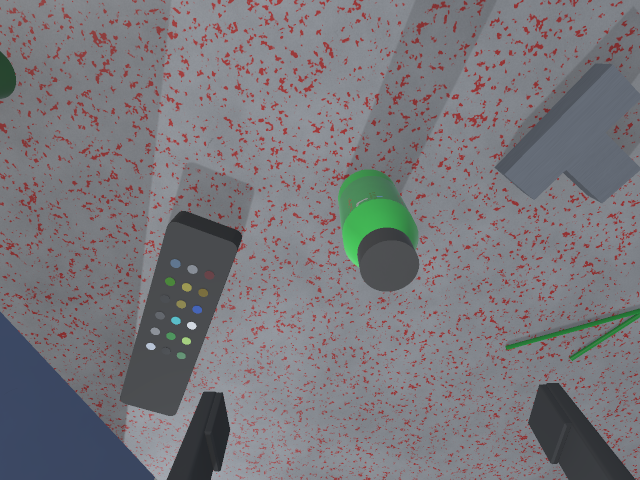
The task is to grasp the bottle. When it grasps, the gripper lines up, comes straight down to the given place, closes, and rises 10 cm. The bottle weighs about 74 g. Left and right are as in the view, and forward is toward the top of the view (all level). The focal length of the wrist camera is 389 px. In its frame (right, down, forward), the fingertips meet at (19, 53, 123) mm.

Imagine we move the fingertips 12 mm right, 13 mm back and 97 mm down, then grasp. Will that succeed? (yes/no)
no

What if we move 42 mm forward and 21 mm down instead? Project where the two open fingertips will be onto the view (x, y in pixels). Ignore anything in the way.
(227, 263) and (532, 254)

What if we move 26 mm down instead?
(241, 353) and (498, 346)

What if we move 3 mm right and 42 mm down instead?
(256, 325) and (489, 318)

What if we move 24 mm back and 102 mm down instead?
(269, 293) and (435, 288)

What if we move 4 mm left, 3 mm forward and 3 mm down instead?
(214, 395) and (516, 387)

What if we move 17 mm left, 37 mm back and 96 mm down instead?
(239, 317) and (405, 313)

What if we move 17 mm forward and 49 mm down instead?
(248, 281) and (483, 275)
